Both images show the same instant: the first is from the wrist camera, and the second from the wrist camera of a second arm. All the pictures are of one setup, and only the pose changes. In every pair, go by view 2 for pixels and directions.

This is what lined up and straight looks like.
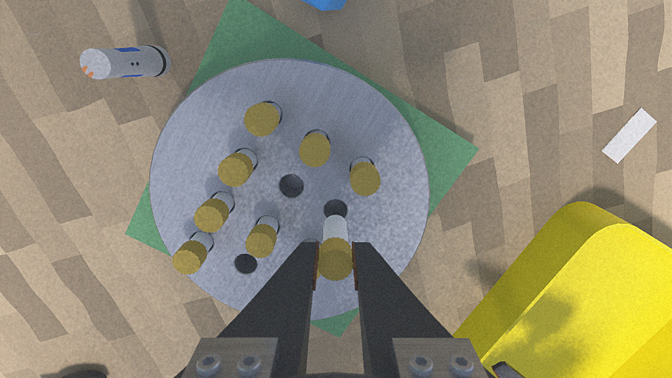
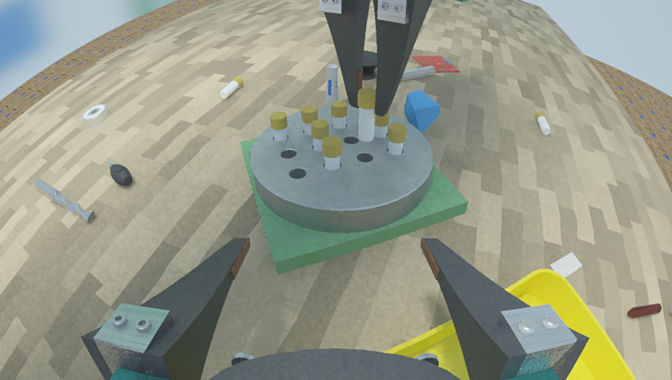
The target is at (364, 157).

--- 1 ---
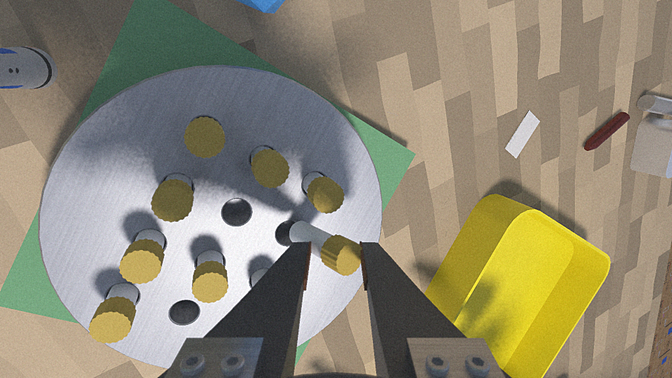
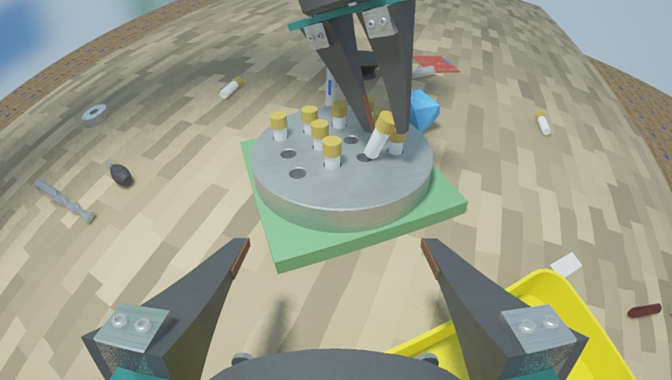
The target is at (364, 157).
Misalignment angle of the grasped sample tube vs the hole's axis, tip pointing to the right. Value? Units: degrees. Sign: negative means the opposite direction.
-18
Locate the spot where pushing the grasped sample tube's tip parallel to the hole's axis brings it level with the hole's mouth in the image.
(370, 157)

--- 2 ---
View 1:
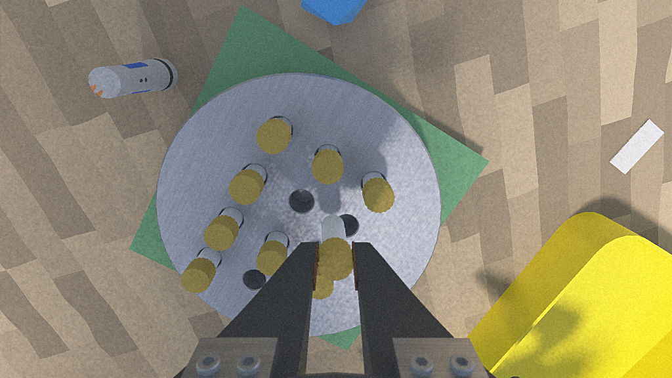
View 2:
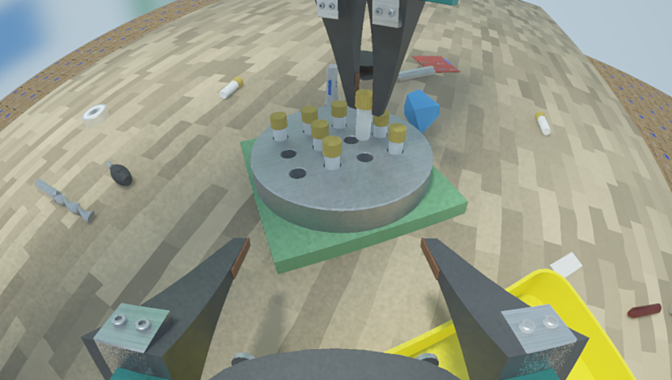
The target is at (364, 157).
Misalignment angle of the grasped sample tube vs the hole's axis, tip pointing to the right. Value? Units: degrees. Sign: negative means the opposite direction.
-1
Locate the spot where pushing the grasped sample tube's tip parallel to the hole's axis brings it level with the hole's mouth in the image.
(361, 150)

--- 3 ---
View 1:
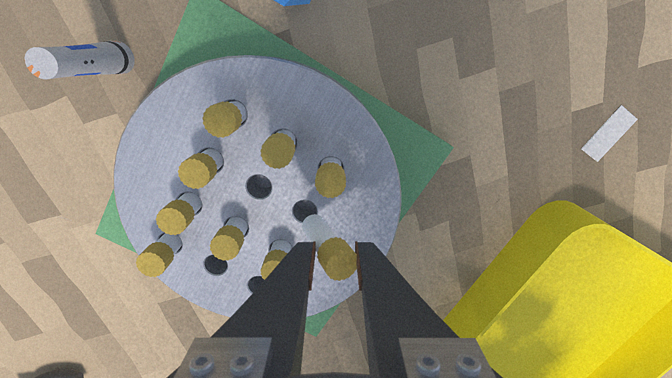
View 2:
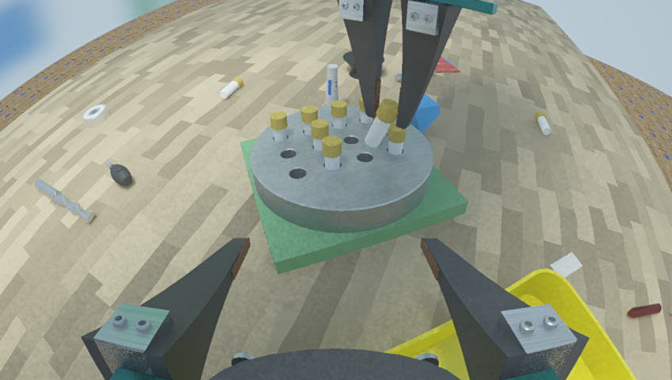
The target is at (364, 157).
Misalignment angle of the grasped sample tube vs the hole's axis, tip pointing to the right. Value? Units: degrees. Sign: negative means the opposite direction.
-18
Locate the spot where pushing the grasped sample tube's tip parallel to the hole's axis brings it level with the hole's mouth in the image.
(370, 159)

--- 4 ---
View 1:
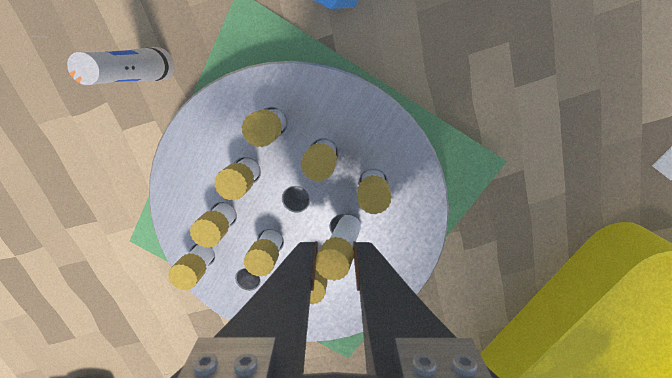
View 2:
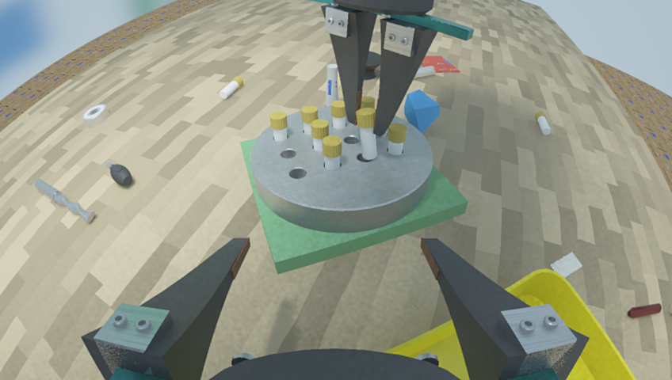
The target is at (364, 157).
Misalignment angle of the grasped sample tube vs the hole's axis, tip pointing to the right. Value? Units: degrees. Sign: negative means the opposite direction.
7
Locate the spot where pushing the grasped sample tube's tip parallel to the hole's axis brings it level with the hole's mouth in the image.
(369, 157)

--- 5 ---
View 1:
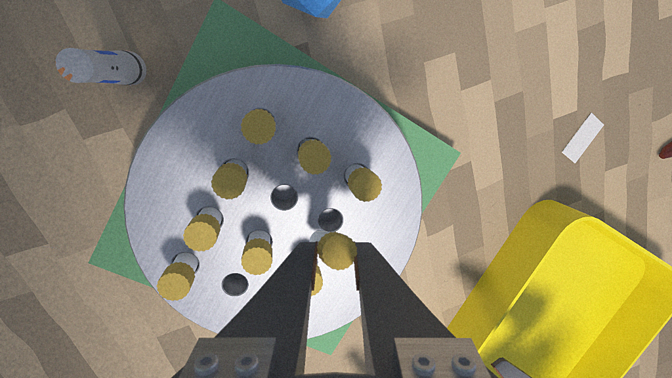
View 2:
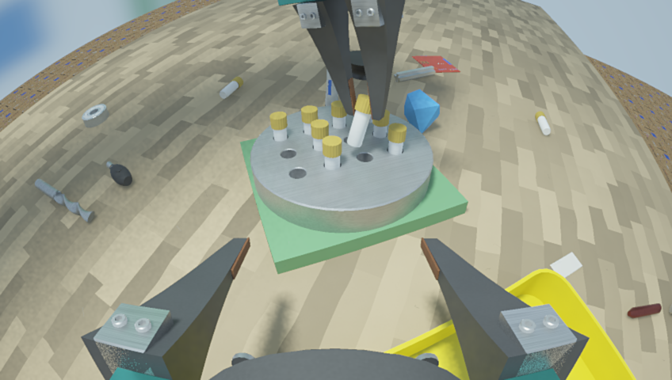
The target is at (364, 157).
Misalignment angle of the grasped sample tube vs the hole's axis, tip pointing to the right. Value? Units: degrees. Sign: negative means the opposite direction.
-14
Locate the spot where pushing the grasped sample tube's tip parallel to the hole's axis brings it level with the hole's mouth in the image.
(353, 157)
